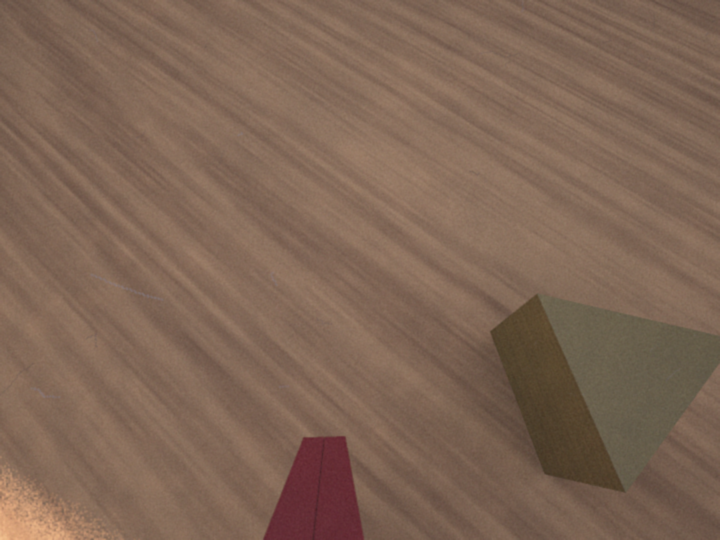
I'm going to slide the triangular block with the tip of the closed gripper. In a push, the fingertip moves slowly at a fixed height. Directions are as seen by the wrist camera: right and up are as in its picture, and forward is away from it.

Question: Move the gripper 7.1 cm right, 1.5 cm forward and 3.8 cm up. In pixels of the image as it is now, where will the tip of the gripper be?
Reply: (566, 304)

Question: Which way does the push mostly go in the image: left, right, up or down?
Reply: right

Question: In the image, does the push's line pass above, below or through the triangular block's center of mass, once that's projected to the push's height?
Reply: Above it

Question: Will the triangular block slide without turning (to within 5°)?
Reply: No.

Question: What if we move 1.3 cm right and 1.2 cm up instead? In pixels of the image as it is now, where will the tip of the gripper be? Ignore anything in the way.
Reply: (374, 405)

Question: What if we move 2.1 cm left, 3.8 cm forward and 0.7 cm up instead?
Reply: (277, 384)

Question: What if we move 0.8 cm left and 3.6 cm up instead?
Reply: (296, 316)

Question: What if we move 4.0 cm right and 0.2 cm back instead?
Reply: (481, 455)

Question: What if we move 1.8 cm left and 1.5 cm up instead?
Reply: (256, 396)

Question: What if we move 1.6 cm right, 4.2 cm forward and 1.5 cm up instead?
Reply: (378, 359)
